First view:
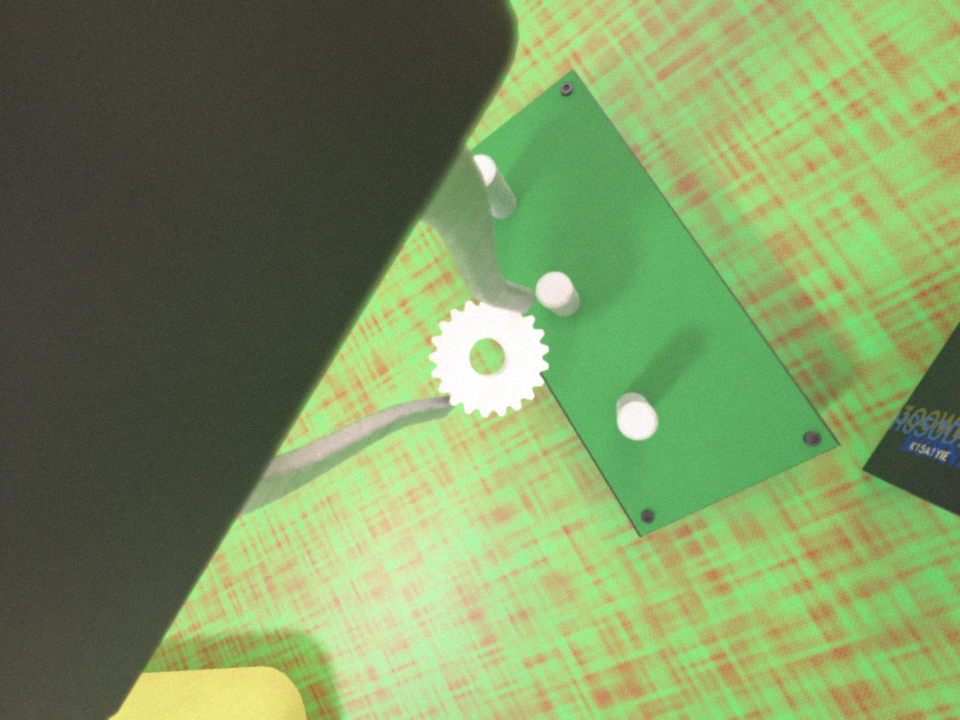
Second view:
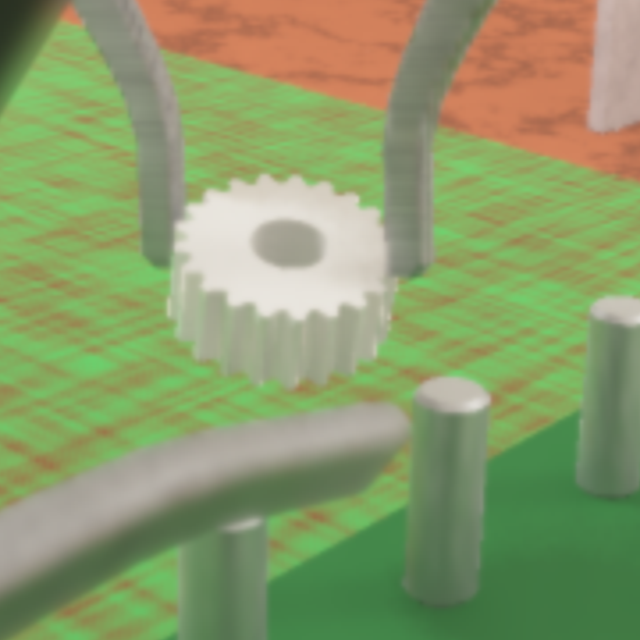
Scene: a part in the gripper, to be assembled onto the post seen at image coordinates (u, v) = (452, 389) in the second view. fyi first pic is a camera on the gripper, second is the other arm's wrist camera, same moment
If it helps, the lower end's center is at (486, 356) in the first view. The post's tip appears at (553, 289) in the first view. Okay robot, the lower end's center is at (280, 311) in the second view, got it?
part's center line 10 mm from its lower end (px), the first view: (488, 357)
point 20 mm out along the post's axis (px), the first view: (542, 277)
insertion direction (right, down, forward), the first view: [0.29, -0.01, 0.96]
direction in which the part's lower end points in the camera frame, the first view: [-0.05, -0.02, 1.00]
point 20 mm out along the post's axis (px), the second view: (459, 254)
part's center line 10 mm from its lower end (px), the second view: (287, 258)
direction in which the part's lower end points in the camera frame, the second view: [-0.19, 0.78, 0.60]
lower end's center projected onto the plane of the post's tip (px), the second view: (279, 351)
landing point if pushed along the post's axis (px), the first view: (491, 356)

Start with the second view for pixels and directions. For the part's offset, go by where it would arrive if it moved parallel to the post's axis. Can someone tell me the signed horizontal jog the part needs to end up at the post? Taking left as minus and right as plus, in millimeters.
+24.4 mm

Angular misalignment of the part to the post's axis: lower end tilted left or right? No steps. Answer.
left

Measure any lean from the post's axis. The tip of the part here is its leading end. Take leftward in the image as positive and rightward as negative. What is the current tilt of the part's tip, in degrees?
6°

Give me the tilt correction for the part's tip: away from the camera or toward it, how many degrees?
Toward the camera, 19°

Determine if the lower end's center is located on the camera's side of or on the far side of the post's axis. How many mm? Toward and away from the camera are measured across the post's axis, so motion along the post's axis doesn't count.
11.5 mm to the far side

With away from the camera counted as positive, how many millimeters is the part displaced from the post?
11.5 mm
